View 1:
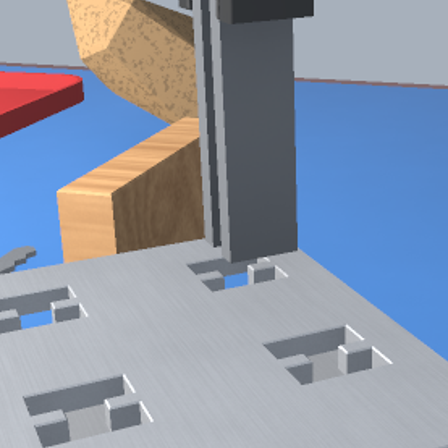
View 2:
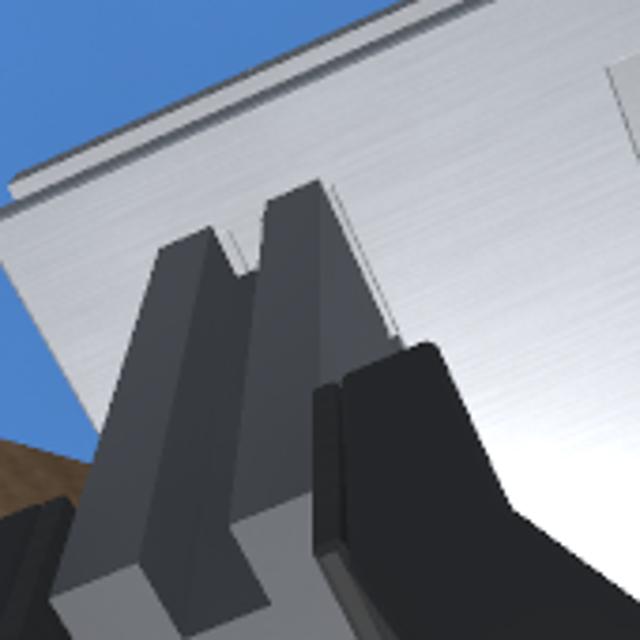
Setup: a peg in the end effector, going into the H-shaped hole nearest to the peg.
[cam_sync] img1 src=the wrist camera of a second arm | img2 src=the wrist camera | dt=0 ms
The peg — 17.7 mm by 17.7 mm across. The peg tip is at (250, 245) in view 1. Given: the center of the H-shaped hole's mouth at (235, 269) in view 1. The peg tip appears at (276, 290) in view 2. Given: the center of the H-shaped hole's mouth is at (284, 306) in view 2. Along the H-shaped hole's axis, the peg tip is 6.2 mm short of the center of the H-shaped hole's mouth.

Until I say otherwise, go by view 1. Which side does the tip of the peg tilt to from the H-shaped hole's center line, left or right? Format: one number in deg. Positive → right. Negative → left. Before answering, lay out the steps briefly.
Tip at (250, 245)
50 mm back along its center line: (242, 45)
If it were straight, that would be at (242, 45)
The difference has a component of 0.0 px left
At about 4.29 px/mm, that's 0.0 / 4.29 = 0.0 mm
Its back end leans asin(0.0 / 50) = 0° that way
Answer: 0

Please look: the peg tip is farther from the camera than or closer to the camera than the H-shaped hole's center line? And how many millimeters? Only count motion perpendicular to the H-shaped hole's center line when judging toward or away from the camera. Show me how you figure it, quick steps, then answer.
View 1: tip at (250, 245), H-shaped hole at (235, 269)
View 2: tip at (276, 290), H-shaped hole at (284, 306)
Let g be the gap along the axis, d the offset away from view 1's camera, and s the offset to the right in view 1
s ≈ 3.9 mm
In view 1 it looks 5.9 mm out along the axis: 0.92 g + 0.38 d = 5.9
In view 2 it looks -0.9 mm across the axis (right is positive): -0.99 d - 0.12 s = -0.9
Solving: g = 6.2 mm, d = 0.4 mm
Answer: 0.4 mm farther

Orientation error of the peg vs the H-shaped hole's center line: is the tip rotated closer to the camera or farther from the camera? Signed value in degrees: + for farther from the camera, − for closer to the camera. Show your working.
If it were straight, the peg would be seen about 69° from end-on
It's seen about 69° from end-on
Its back end leans 69 - 69 = 0°
Answer: 0
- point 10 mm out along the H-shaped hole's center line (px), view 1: (234, 232)
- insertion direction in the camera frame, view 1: [0.03, 0.94, 0.33]
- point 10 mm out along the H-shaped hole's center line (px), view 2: (282, 339)
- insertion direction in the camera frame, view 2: [-0.05, -0.44, 0.89]
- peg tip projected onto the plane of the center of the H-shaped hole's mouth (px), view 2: (277, 271)
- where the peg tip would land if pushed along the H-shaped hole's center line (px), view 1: (251, 268)

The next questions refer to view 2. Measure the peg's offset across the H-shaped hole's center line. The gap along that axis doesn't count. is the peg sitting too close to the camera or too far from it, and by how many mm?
too close to the camera, 3.8 mm

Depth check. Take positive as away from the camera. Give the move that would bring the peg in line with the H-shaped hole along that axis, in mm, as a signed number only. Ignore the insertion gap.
+3.8
